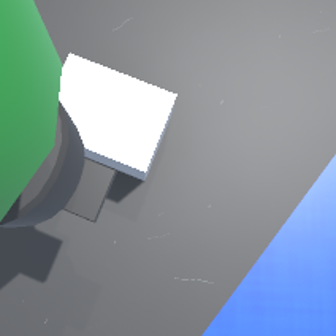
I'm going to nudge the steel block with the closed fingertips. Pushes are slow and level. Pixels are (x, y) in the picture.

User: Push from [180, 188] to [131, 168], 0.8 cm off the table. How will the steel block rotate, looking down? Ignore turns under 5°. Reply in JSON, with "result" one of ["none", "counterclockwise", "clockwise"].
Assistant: {"result": "clockwise"}
